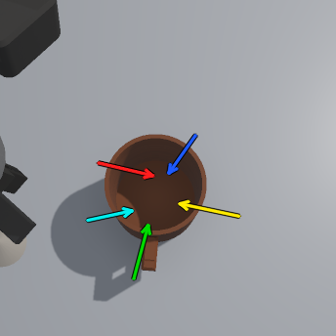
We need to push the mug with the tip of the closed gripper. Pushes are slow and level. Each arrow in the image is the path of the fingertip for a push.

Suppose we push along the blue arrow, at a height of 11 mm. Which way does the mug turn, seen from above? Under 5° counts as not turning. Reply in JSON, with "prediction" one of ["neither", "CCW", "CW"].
{"prediction": "neither"}

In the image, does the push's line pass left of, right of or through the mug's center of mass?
Through it

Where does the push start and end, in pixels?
From (195, 135) to (169, 172)
